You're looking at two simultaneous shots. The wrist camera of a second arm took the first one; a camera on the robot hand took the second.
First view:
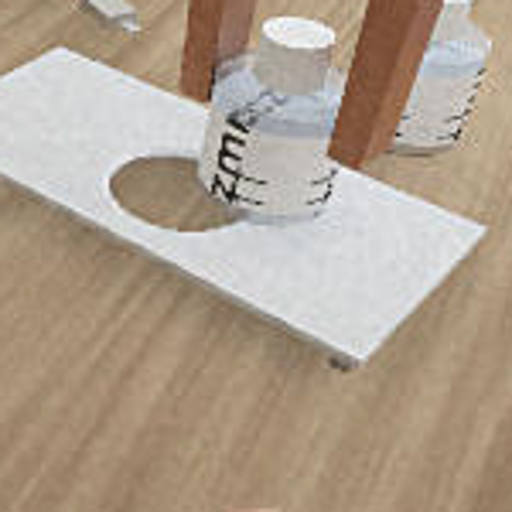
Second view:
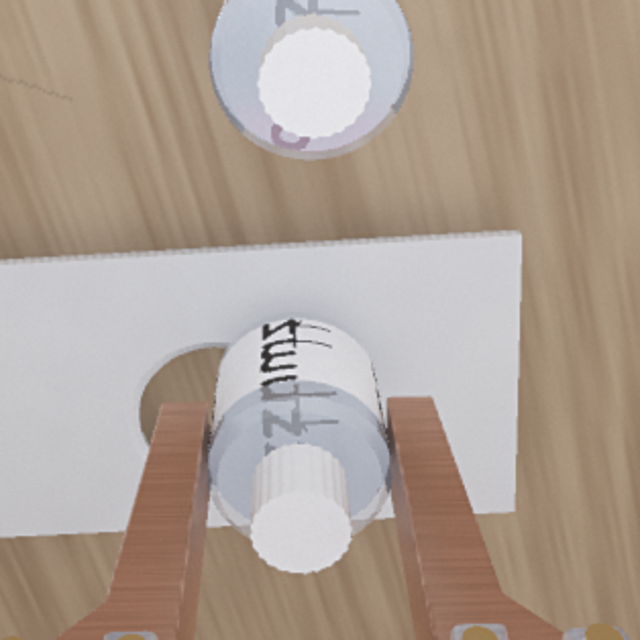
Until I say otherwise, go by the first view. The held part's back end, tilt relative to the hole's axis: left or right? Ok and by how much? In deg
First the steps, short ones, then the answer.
Leading end at (260,192)
30 mm back along its center line: (285,89)
If it were straight, that would be at (285,89)
The difference has a component of 0.0 px right
At about 4.34 px/mm, that's 0.0 / 4.34 = 0.0 mm
Its back end leans asin(0.0 / 30) = 0° that way
Answer: 0°

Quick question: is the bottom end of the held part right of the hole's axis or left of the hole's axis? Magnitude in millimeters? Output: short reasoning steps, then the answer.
Leading end at (260,192), hole at (178,187)
Gap along the axis ≈ 1.4 mm
Pushed straight in, it lands at (259,197)
Its miss has a component of 81.9 px right
Scale that way ≈ 4.0 px/mm
Offset = 81.9 / 4.0 = 20.5 mm
Answer: Right, 20.5 mm

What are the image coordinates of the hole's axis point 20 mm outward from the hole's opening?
(190,120)

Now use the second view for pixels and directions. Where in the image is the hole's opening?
(219,421)

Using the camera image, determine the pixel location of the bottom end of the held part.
(296,376)

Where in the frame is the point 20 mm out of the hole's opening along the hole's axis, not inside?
(212,484)

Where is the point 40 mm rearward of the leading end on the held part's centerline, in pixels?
(300,510)

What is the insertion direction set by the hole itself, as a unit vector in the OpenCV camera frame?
[0.01, -0.32, 0.95]

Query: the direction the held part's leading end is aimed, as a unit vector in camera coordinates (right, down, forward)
[0.01, -0.32, 0.95]

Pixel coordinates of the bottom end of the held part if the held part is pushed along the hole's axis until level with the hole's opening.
(296,373)

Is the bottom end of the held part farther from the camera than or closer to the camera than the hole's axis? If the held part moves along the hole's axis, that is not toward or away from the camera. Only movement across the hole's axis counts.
Closer

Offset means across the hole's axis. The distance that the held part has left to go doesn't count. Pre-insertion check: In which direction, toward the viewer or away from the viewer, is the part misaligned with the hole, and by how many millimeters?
Toward the viewer, 13.0 mm
